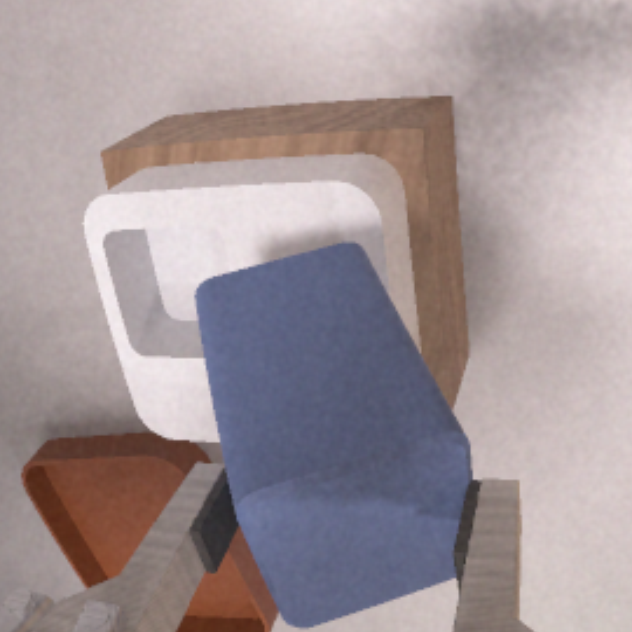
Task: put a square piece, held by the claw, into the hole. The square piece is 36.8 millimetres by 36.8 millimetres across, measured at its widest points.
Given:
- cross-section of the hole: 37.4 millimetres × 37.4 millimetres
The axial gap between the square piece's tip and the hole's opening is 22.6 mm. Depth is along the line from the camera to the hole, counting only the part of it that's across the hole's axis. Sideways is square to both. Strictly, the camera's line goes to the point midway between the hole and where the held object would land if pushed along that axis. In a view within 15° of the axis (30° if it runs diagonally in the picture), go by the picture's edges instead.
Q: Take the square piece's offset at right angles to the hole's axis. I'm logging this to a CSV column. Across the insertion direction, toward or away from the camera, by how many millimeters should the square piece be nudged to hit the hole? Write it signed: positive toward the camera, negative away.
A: -34.5
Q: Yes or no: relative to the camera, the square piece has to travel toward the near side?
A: No
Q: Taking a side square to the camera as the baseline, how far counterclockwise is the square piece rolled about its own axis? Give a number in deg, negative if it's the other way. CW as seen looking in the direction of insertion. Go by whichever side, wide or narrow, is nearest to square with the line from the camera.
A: -4
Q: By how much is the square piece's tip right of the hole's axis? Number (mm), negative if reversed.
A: 26.7
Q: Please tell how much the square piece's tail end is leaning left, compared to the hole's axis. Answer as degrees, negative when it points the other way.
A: -27
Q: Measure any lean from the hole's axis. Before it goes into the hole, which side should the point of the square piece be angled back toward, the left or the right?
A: It should be angled back toward the right.
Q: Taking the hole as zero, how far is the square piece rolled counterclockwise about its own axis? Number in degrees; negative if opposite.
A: 0
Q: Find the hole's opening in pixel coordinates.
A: (172, 295)
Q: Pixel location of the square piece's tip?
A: (292, 328)
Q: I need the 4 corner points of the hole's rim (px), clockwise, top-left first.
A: (99, 231), (221, 225), (249, 359), (133, 356)
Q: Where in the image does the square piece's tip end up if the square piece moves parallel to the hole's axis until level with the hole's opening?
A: (324, 283)
